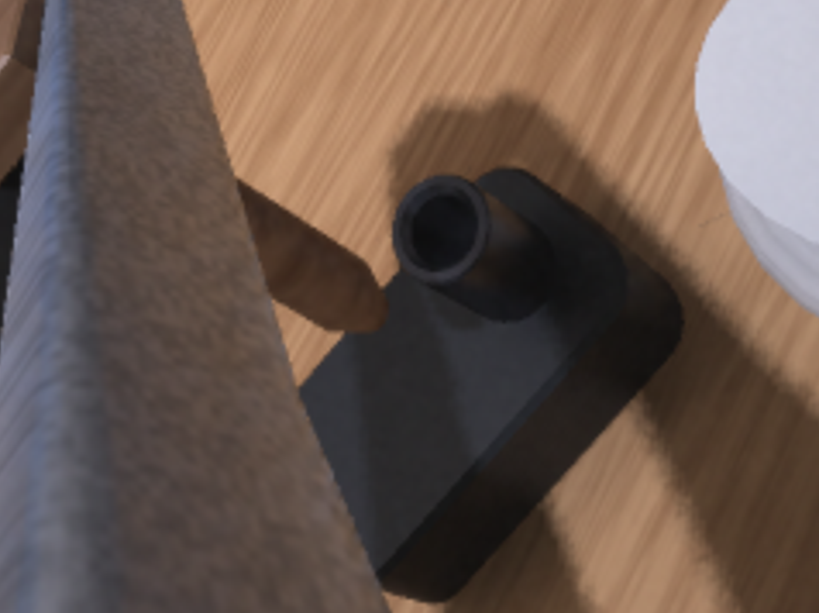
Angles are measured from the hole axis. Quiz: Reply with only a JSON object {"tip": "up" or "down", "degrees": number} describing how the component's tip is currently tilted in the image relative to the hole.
{"tip": "down", "degrees": 3}

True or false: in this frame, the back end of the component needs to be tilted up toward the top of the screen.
False

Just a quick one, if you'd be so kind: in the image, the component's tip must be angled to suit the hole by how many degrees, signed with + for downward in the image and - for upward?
-3°

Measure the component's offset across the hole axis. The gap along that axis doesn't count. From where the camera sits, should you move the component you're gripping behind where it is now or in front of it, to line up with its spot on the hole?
Behind

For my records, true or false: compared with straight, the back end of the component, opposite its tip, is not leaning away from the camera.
False

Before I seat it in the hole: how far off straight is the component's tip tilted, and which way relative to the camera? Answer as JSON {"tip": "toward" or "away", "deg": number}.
{"tip": "toward", "deg": 7}

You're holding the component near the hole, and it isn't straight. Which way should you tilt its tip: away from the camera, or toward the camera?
away

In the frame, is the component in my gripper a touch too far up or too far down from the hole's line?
down

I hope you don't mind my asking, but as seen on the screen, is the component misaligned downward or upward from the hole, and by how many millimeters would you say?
Downward, 13.2 mm

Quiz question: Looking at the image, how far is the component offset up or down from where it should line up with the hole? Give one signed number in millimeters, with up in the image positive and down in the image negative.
-13.2 mm
